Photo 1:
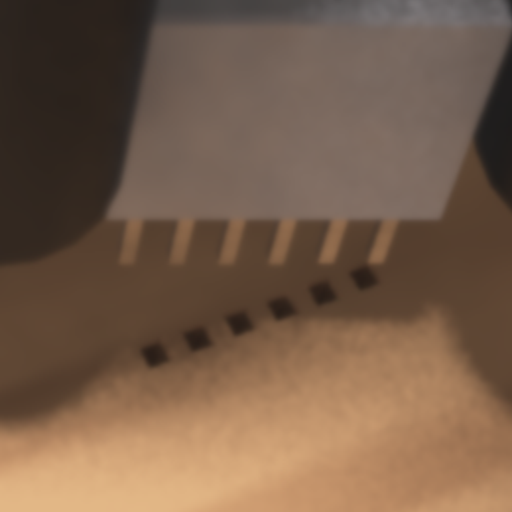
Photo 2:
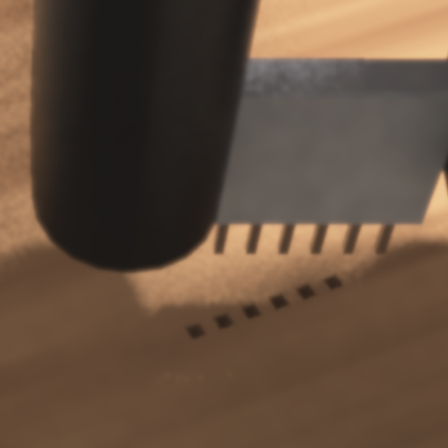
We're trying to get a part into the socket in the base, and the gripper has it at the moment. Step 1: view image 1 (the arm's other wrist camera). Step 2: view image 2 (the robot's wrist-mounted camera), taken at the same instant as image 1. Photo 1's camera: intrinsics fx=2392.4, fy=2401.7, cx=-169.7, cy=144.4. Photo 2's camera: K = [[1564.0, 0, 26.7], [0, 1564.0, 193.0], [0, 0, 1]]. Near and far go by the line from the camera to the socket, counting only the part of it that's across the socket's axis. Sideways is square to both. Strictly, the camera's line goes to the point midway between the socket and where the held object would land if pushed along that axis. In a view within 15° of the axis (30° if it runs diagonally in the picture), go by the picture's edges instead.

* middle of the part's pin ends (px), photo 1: (250, 257)
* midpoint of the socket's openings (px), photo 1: (261, 314)
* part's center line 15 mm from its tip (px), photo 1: (302, 72)
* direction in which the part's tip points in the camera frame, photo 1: [-0.02, 0.60, 0.80]
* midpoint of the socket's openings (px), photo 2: (265, 305)
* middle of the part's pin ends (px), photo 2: (298, 250)
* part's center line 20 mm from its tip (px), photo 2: (345, 82)
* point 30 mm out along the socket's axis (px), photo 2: (311, 30)
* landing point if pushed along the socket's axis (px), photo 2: (289, 302)
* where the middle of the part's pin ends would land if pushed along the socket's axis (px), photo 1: (225, 318)

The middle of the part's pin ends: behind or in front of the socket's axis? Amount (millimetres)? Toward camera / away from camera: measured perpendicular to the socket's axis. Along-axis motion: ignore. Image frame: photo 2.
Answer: behind, 0.7 mm

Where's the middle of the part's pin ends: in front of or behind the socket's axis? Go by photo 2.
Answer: behind

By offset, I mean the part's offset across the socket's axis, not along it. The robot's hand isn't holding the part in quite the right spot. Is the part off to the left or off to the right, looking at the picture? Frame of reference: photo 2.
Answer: It's off to the right.

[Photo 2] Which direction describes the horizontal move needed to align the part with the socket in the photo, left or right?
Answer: Left

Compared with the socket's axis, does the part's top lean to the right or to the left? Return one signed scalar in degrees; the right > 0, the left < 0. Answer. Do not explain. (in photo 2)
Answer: 3

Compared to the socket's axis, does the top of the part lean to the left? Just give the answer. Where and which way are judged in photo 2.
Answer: no

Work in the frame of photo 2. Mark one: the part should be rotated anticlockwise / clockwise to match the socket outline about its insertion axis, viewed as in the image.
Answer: anticlockwise

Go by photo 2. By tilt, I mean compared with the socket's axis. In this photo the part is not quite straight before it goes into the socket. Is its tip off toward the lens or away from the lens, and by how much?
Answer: Away from the lens, 5°

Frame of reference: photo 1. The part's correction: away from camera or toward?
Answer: Away from the camera.

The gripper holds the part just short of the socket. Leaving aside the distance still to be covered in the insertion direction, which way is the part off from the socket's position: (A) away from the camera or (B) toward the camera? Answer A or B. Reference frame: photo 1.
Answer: B
